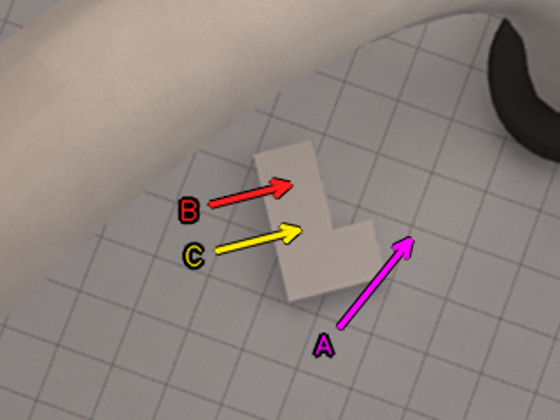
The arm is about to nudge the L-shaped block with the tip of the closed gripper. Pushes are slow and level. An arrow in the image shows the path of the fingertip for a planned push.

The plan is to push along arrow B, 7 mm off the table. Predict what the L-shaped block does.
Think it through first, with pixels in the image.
The push goes from [211, 204] to [288, 185].
In the image, it goes mostly right.
The center of mass is at [313, 228].
The push's line passes above the center of mass.
Pushing right, above the center of mass, turns it clockwise.
Answer: It slides, and turns clockwise by about 20° (seen from above).
